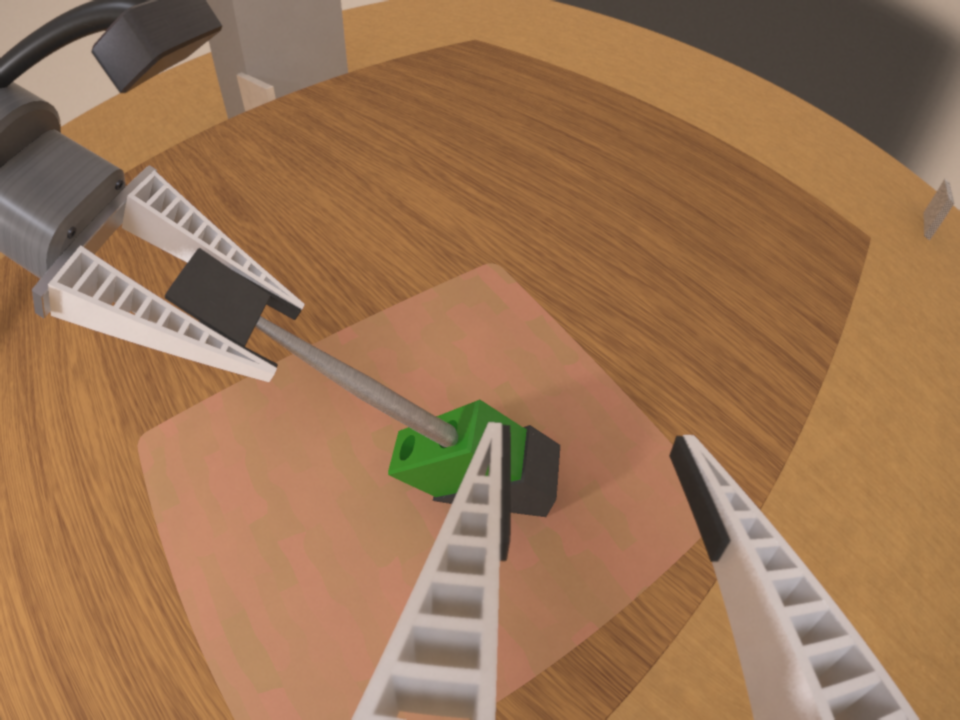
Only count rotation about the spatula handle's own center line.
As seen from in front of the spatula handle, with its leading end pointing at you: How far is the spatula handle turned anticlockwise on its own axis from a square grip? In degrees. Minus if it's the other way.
0
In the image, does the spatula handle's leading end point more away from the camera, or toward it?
Away
